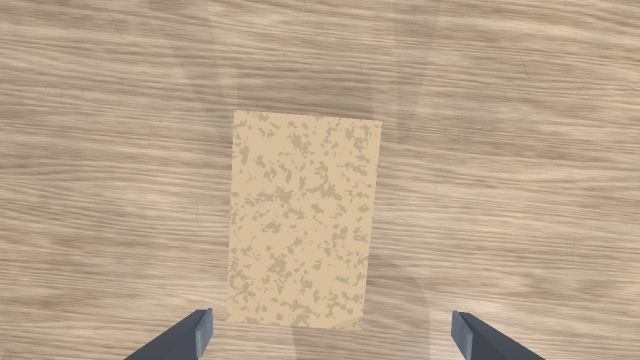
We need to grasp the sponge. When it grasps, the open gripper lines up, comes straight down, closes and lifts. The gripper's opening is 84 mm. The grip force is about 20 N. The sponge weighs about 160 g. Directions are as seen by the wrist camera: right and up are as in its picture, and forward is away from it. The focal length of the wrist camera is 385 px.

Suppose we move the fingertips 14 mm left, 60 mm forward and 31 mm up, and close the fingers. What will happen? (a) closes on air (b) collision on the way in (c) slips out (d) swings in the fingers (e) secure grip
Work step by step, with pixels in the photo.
Open fingertips: (218, 216) and (383, 218)
Their height above the table: 16 mm
Way in: clear.
The fingers overlap it by 13 mm from their tips.
Width at the pads: 67 mm
Once gripped, the pads press on it head-on.
Weight: about 160 g
Center of mass: (302, 217), 0 mm horizontally from the middle of where it's gripped
The pads can hold that.
Answer: e

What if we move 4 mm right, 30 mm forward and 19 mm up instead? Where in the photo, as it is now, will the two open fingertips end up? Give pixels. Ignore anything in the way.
(241, 250) and (437, 252)

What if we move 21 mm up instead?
(213, 260) and (451, 263)
